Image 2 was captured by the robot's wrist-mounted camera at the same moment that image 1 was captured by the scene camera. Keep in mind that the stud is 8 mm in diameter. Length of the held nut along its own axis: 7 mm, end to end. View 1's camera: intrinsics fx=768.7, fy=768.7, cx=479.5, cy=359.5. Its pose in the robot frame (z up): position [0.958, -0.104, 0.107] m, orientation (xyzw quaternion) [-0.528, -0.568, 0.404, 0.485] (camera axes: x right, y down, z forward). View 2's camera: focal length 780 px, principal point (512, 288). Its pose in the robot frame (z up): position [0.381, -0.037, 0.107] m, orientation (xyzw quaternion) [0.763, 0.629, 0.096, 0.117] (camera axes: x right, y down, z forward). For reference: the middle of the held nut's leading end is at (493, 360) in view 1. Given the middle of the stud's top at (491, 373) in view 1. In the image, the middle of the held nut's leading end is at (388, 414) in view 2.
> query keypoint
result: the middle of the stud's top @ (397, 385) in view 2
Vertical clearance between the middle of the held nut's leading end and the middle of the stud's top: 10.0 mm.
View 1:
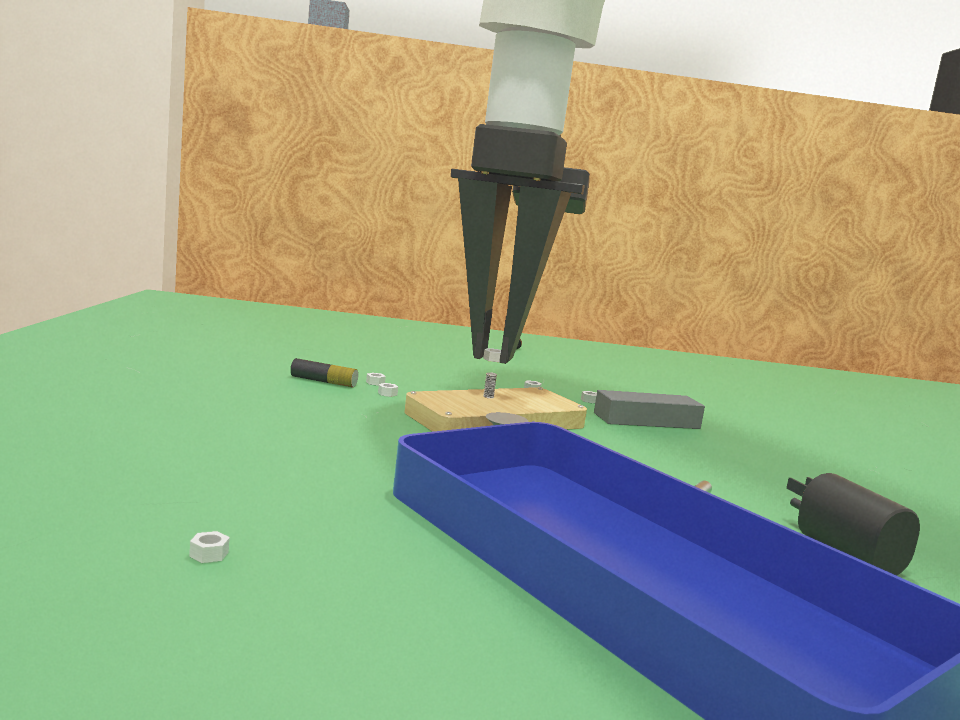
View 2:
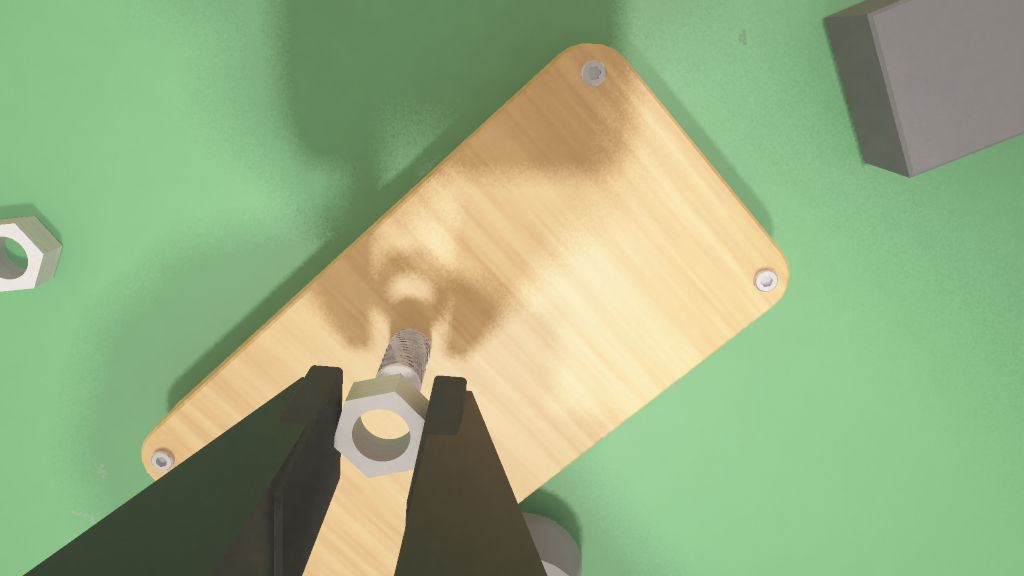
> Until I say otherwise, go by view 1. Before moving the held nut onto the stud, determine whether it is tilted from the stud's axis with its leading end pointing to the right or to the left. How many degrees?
0 degrees
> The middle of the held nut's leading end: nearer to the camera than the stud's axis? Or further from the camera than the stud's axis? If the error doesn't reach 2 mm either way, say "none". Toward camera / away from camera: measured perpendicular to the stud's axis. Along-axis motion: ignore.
none
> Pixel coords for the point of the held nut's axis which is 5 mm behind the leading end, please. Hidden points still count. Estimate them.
(494, 353)
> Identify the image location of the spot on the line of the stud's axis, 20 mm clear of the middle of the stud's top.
(495, 346)
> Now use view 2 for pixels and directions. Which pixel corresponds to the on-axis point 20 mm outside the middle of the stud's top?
(377, 445)
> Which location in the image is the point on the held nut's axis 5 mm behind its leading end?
(383, 429)
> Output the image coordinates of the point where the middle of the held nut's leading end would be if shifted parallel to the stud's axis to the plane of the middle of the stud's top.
(397, 387)
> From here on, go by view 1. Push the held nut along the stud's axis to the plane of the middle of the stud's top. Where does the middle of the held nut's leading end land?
(491, 373)
